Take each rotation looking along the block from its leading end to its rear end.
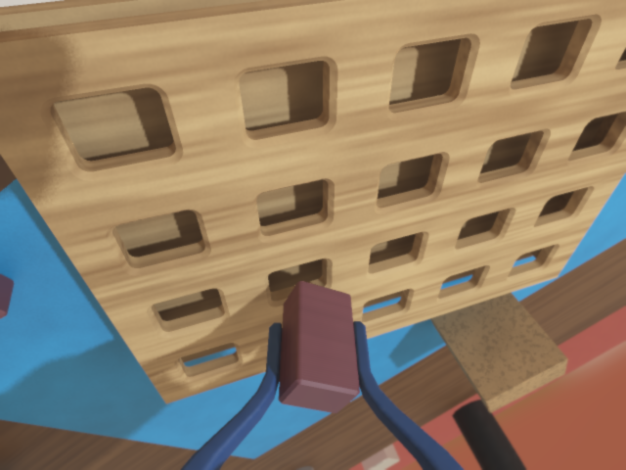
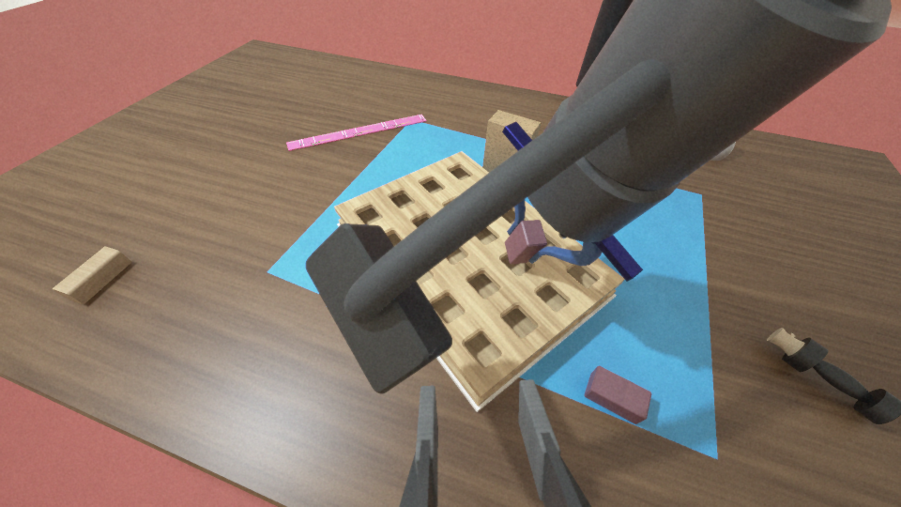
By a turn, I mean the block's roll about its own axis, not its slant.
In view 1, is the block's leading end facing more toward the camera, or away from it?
away
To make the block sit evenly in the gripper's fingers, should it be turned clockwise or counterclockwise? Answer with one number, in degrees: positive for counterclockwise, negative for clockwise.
-25
